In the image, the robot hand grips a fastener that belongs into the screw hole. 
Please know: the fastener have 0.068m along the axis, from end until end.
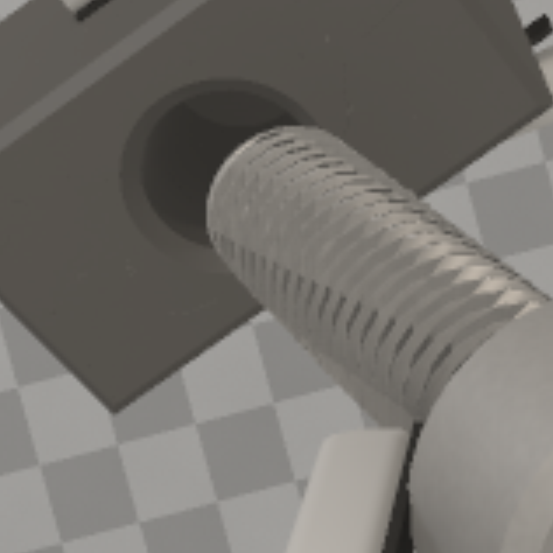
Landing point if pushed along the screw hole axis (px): x=285, y=160
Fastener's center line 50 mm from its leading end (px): x=543, y=432
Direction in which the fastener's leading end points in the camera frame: [-0.51, -0.32, 0.80]
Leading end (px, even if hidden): x=284, y=203
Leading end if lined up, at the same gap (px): x=224, y=222
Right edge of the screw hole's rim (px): x=316, y=183

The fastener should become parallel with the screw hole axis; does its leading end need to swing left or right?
Right

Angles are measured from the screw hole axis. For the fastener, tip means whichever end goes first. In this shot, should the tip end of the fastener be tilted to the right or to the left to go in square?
It should be tilted to the right.

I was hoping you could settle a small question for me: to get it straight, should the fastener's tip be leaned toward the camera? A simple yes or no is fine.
Yes

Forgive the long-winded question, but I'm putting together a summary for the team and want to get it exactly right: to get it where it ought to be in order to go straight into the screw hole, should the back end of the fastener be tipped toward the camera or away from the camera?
Away

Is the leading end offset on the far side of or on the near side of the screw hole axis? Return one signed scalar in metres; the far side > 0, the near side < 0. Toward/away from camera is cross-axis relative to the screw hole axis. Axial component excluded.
-0.002

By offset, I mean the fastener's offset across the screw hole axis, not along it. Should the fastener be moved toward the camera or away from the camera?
away from the camera
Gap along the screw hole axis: 0.011 m
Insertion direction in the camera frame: [-0.16, -0.39, 0.91]
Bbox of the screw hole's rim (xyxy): [139, 96, 316, 257]
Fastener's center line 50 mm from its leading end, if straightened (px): x=281, y=495
